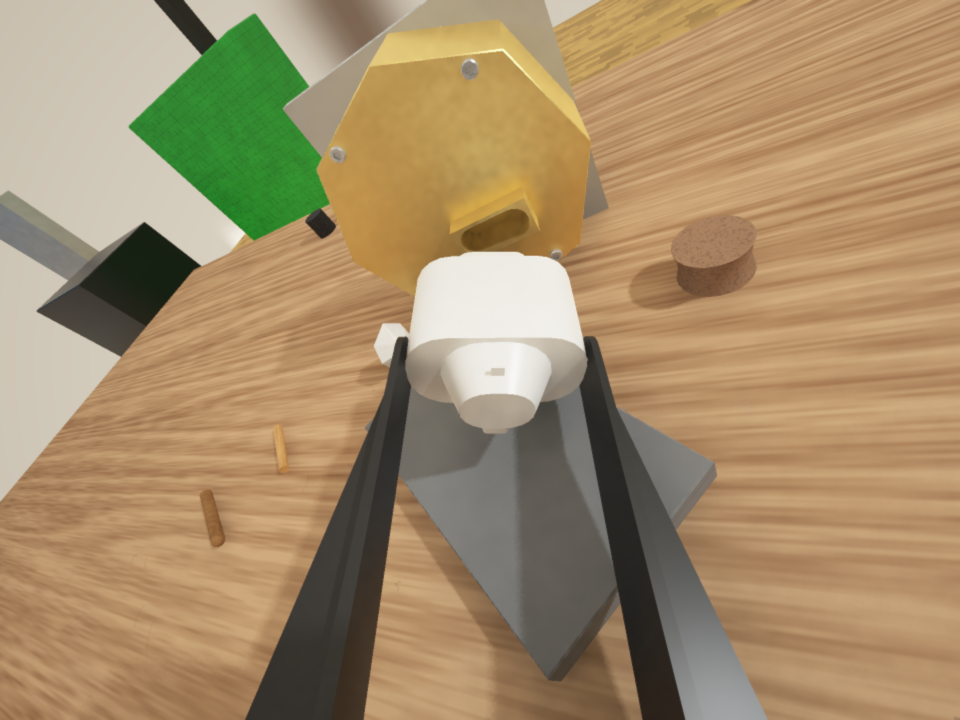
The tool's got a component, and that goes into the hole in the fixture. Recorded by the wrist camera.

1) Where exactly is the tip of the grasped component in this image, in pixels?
(491, 265)

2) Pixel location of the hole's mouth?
(494, 232)

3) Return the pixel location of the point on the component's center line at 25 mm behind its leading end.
(493, 305)

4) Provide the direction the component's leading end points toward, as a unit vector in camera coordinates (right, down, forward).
[0.00, -0.76, 0.65]

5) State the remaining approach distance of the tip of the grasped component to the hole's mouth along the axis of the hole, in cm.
1.64 cm

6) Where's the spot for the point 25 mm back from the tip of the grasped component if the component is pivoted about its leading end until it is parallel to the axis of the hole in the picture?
(493, 305)

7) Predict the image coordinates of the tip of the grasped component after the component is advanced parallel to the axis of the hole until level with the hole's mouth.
(491, 242)

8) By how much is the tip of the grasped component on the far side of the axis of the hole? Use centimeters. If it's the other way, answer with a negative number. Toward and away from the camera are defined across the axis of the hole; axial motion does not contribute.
0.48

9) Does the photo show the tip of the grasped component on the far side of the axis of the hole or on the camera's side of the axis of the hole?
far side

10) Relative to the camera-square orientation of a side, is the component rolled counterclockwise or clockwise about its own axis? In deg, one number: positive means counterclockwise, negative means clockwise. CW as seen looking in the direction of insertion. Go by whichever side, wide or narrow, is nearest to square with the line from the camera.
-2.6

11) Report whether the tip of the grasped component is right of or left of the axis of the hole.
left

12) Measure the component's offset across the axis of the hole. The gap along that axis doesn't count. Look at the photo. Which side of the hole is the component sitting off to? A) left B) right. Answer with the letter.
A

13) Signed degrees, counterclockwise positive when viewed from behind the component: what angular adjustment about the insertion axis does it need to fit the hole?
+27.7

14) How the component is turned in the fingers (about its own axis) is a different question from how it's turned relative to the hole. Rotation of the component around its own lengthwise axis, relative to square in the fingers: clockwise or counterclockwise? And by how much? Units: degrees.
0.0°

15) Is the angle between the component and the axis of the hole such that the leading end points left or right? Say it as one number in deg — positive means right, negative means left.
0.0
